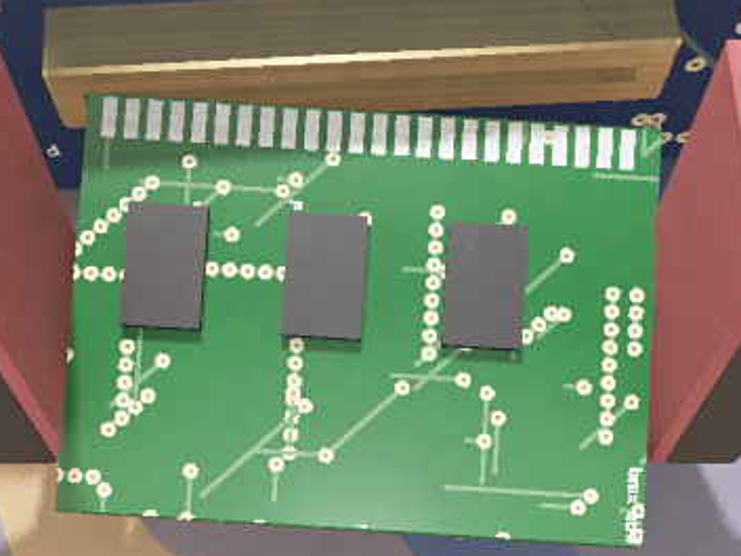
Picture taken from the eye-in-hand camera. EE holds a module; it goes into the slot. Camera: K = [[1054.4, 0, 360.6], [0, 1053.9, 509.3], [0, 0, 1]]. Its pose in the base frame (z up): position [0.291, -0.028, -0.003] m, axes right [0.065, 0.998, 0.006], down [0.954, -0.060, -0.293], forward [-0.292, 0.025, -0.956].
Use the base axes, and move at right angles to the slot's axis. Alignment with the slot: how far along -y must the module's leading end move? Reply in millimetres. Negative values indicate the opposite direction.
0.6
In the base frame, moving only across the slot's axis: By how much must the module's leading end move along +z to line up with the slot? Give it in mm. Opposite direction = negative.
-2.0
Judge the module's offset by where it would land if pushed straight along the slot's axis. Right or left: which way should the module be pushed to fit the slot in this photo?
It should be pushed to the left.
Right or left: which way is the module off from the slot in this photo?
It's off to the right.
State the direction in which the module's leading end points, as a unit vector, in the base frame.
[-0.96, 0.12, 0.23]
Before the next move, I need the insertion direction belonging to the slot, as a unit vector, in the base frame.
[-1.00, 0.00, 0.00]
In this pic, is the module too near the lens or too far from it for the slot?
Too near
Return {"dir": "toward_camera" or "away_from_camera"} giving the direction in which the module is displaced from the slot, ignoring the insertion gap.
{"dir": "toward_camera"}
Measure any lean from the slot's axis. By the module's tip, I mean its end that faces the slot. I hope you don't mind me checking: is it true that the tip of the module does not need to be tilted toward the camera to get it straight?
Yes
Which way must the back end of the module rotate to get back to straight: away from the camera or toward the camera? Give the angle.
Toward the camera, 13.1°
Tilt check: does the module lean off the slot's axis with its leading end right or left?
Right
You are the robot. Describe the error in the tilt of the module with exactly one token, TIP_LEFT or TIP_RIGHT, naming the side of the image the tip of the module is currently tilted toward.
TIP_RIGHT
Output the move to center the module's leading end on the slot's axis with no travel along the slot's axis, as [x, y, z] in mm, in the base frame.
[0.0, -0.6, -2.0]
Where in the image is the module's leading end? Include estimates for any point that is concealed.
[375, 113]
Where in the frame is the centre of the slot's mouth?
[364, 87]
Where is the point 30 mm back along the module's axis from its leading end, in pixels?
[353, 446]
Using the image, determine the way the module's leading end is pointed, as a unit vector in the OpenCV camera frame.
[0.06, -1.00, 0.06]
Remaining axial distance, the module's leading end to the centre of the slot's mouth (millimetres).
4.4 mm
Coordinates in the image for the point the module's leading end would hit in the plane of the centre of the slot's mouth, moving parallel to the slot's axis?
[371, 72]
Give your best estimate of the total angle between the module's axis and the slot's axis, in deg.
15.3°
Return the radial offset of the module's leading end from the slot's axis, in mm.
2.1 mm
